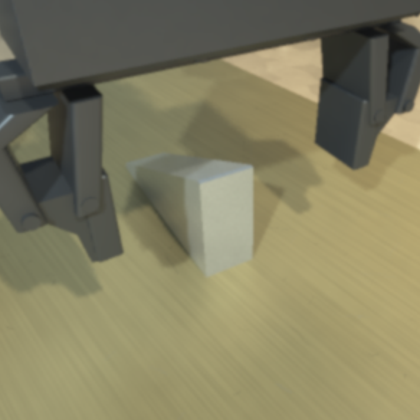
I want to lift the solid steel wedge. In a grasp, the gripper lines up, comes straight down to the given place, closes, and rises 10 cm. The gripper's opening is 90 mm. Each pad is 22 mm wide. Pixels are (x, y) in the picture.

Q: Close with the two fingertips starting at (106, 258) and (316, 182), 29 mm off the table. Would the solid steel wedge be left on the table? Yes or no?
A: No
